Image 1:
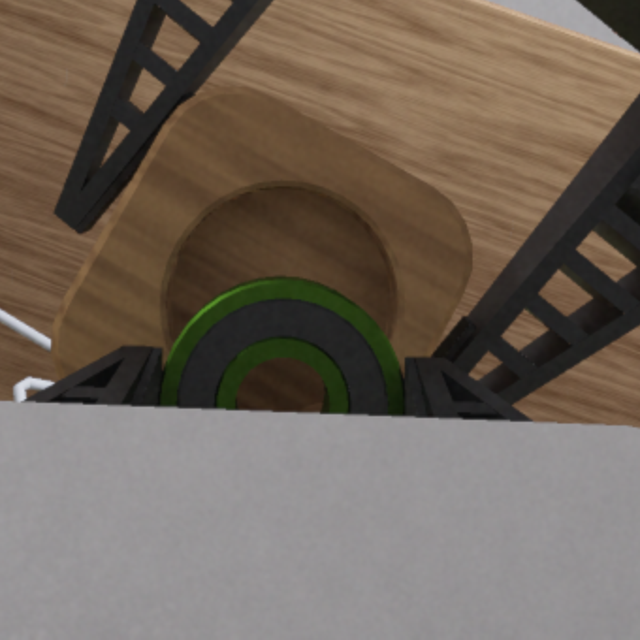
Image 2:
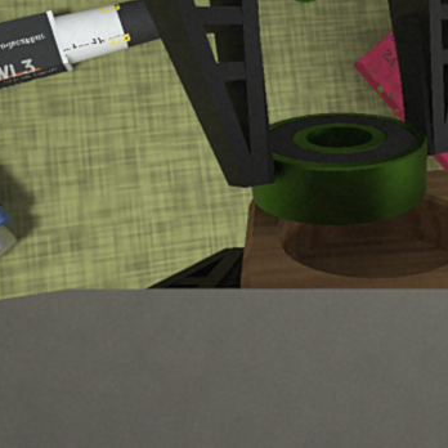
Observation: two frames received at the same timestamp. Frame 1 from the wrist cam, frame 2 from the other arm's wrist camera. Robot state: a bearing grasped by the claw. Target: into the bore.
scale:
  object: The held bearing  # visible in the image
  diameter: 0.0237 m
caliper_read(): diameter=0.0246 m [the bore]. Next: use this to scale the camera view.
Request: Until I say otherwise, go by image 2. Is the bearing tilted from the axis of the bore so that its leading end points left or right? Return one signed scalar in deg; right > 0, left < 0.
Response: 0.0

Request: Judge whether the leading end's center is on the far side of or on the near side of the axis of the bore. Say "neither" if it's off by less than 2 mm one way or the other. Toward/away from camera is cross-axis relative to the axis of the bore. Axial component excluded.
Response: Far side

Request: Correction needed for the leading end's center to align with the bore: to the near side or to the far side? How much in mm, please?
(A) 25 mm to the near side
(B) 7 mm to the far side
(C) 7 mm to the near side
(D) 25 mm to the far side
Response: C

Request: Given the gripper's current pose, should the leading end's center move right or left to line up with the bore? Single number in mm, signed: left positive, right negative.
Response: -5
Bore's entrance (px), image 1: [283, 303]
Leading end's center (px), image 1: [280, 392]
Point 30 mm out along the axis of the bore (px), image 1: [296, 332]
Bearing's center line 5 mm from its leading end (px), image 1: [281, 401]
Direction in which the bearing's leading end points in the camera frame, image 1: [-0.05, 0.09, 0.99]
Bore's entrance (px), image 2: [376, 226]
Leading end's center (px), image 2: [340, 187]
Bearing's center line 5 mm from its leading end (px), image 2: [339, 153]
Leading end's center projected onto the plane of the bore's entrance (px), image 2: [340, 203]
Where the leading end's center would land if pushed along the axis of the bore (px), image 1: [279, 389]
